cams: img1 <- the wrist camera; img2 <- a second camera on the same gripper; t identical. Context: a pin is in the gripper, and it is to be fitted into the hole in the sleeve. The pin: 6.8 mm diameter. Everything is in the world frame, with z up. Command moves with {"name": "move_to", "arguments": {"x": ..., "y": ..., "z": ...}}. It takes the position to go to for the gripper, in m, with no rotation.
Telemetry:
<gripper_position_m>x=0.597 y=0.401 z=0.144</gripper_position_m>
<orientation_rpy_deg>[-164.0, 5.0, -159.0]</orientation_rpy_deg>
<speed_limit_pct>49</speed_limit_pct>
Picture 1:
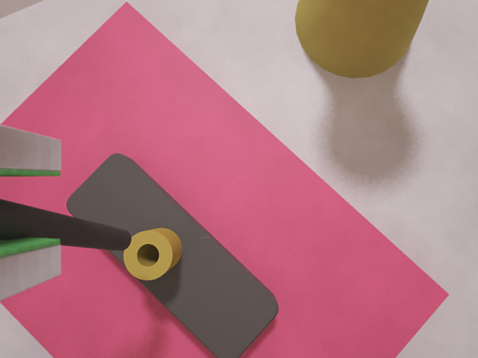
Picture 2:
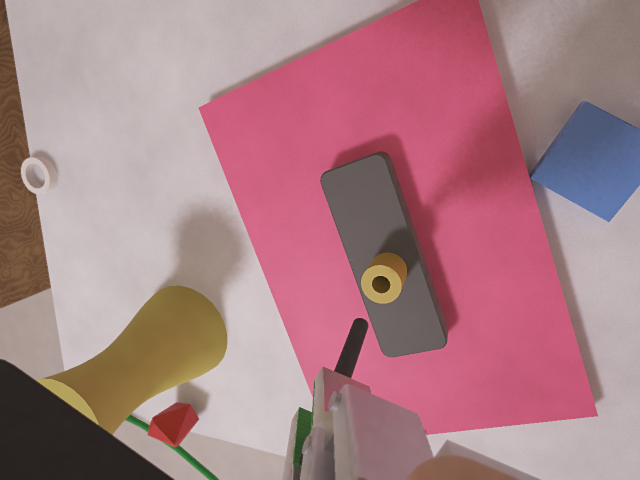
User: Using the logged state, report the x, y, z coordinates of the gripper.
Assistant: x=0.597 y=0.401 z=0.144
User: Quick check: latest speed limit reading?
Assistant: 49%
